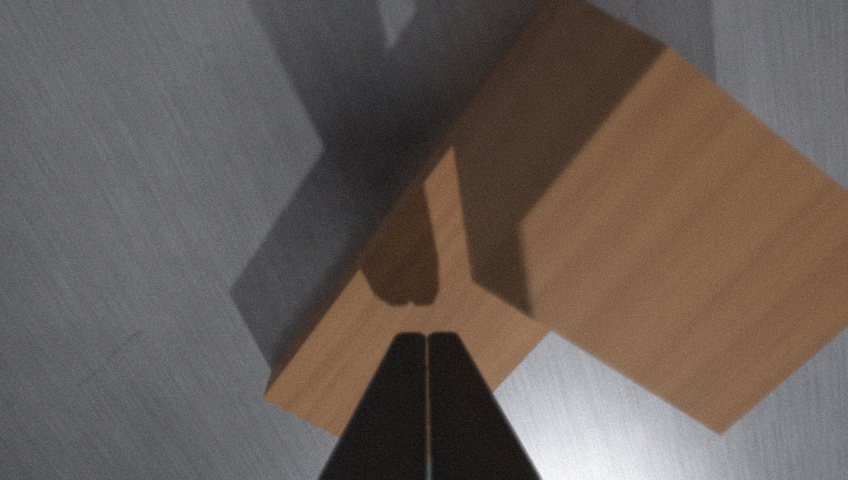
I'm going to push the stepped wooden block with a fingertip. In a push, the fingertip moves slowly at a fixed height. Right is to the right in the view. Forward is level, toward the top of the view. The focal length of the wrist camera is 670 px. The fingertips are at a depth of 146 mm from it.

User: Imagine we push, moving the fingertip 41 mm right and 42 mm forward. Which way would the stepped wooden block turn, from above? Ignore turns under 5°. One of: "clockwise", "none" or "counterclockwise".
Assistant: counterclockwise

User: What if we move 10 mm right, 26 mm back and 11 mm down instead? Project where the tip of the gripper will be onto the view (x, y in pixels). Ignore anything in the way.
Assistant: (468, 408)
